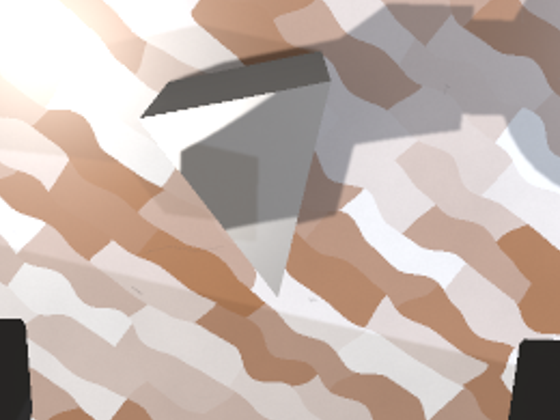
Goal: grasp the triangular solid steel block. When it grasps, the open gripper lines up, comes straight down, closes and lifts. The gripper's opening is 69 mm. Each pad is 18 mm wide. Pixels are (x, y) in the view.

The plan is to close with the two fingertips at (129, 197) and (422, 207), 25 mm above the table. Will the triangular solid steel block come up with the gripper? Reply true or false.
true
